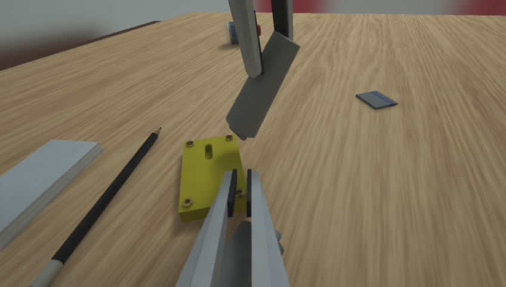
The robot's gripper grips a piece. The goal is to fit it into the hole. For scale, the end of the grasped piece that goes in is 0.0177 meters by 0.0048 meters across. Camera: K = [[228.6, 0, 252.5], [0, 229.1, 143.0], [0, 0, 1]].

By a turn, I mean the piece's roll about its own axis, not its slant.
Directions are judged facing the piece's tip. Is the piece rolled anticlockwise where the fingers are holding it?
yes
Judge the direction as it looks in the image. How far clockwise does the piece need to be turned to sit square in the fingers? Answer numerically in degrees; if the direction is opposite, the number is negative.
-7
